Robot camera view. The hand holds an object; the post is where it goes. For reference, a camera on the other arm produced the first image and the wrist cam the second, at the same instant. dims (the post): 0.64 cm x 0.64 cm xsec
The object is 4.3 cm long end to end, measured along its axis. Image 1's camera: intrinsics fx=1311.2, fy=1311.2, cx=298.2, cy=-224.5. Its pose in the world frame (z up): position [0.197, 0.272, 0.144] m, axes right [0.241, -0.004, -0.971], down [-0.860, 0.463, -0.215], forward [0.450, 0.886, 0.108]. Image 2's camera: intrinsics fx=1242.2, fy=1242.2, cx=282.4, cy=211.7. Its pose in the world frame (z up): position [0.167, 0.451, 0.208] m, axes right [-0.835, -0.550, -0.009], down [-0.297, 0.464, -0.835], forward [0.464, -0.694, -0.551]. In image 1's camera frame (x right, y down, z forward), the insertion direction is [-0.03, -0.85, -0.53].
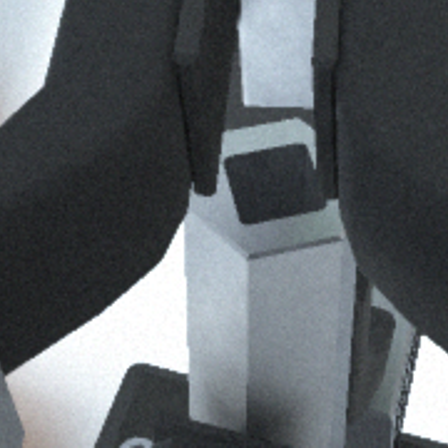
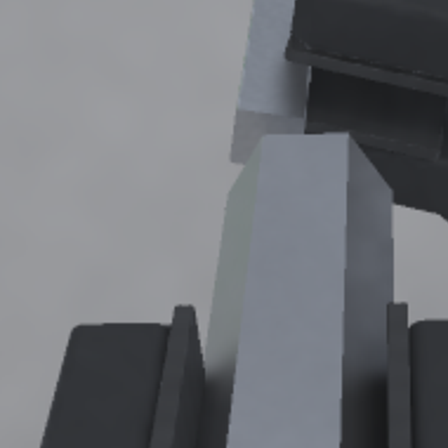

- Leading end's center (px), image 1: [274, 182]
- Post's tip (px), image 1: [288, 75]
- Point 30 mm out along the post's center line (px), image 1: [299, 324]
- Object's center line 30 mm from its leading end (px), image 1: [270, 416]
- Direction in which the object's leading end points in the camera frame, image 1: [0.02, -0.85, -0.53]
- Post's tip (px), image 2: [267, 141]
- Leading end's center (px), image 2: [309, 189]
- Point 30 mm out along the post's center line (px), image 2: [234, 398]
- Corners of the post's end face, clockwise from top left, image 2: [236, 108], [306, 118], [297, 172], [229, 162]
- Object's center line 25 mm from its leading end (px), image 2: [295, 409]
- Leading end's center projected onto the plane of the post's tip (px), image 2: [313, 138]
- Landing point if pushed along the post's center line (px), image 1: [270, 116]

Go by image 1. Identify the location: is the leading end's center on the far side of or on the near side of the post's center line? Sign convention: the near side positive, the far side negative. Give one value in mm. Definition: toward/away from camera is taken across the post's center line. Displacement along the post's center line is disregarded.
4

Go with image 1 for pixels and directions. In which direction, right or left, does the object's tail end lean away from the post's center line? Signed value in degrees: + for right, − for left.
-3

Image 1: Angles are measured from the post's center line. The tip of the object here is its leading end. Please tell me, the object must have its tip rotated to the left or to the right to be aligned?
To the left.

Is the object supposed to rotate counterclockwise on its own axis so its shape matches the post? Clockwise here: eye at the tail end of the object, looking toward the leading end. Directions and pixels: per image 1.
Yes
